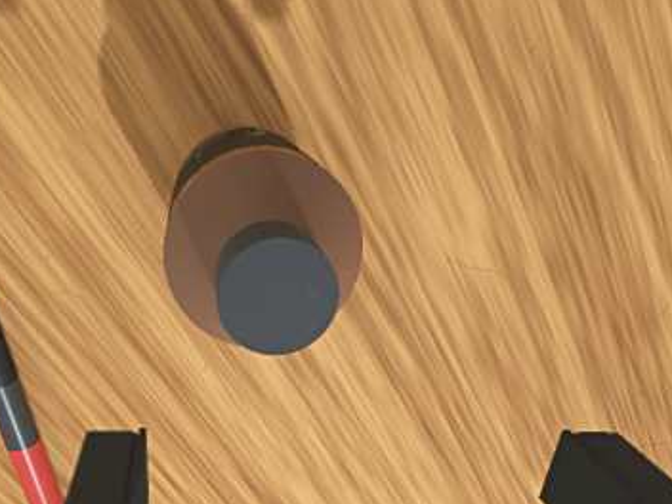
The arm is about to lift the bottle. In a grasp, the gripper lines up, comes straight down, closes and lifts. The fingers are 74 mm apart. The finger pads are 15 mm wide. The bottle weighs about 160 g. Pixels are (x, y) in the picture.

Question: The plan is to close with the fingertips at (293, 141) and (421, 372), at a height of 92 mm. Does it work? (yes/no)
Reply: no
